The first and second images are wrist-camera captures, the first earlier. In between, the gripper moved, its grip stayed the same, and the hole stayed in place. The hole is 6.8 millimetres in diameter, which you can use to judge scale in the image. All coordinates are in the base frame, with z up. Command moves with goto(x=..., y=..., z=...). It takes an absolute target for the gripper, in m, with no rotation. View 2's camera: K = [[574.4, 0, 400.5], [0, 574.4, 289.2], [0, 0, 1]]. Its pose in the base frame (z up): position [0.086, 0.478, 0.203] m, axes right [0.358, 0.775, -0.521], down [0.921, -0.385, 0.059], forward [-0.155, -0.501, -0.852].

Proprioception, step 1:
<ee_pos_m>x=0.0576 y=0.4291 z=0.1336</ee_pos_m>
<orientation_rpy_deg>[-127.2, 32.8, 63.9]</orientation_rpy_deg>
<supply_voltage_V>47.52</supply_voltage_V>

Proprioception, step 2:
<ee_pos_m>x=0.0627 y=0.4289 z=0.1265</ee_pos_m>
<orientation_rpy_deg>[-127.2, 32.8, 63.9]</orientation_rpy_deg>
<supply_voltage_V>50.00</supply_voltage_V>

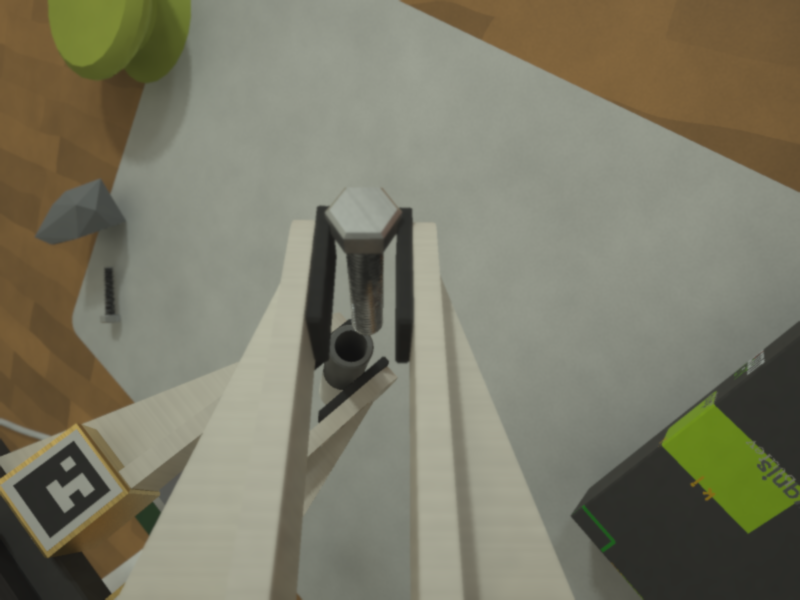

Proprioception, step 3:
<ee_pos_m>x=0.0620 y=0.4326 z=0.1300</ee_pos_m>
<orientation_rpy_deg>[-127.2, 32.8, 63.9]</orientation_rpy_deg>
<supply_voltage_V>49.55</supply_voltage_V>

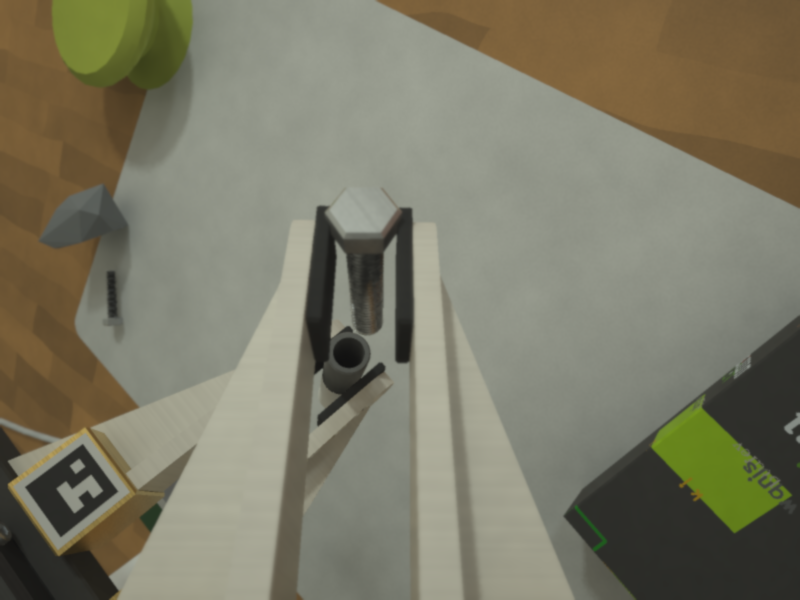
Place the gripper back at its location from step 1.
goto(x=0.0576, y=0.4291, z=0.1336)
